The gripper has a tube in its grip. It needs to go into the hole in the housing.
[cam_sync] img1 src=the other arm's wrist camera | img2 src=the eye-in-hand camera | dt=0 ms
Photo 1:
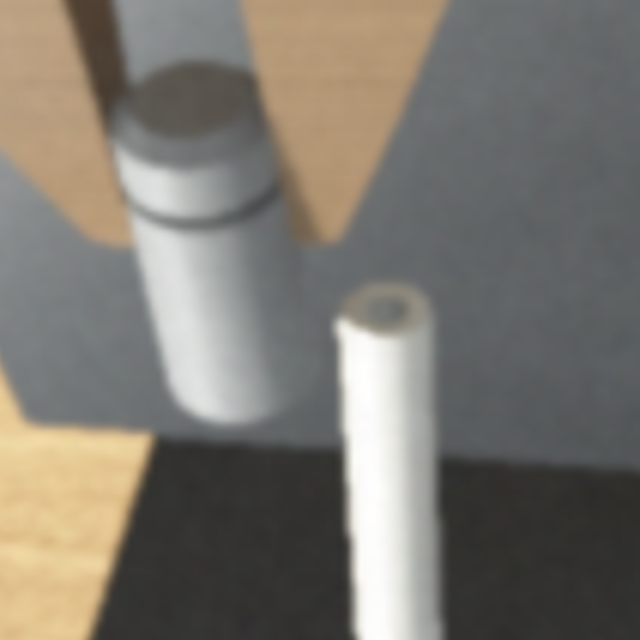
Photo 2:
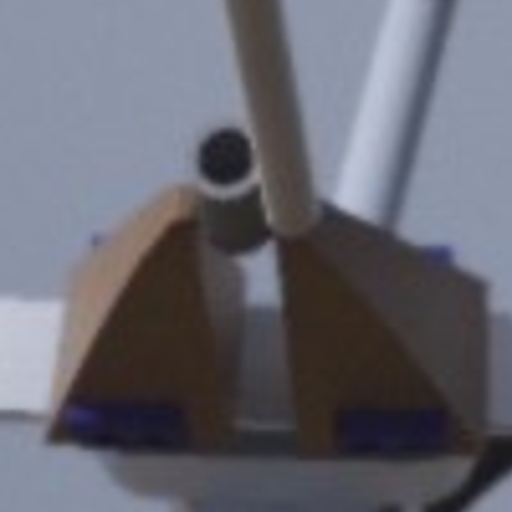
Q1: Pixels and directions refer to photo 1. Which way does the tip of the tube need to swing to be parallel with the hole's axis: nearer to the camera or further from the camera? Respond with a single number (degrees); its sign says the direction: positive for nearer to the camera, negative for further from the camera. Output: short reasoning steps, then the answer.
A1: Tip at [385, 310]
30 mm back along its center line: [399, 606]
If it were straight, that would be at [420, 569]
The difference has a component of 34.5 px nearer to the camera
At about 9.83 px/mm, that's 34.5 / 9.83 = 3.5 mm
Its back end leans asin(3.5 / 30) = 7° that way, so its tip points further from the camera
Final answer: 7
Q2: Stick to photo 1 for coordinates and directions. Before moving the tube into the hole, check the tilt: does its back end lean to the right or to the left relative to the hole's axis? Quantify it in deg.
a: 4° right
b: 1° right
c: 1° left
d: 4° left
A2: d
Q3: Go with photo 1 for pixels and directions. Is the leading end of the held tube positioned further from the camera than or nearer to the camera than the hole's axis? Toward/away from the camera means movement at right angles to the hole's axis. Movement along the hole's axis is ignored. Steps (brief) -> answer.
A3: Photo 1: tip at [385, 310], hole at [244, 366]
Photo 2: tip at [293, 211], hole at [226, 156]
Let g be the gap along the axis, d the offset away from photo 1's camera, and s the offset to the right in photo 1
s ≈ 10.3 mm
In photo 1 it looks -2.0 mm out along the axis: 0.7 g - 0.72 d + 0.03 s = -2.0
In photo 2 it looks 6.2 mm across the axis (right is positive): -0.54 d + 0.84 s = 6.2
Solving: g = 1.4 mm, d = 4.5 mm
Final answer: further
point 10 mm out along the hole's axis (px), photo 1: [264, 461]
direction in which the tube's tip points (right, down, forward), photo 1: [0.04, -0.78, -0.62]
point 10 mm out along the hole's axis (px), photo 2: [218, 126]
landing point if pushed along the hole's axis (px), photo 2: [294, 215]
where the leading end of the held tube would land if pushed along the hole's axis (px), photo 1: [383, 295]
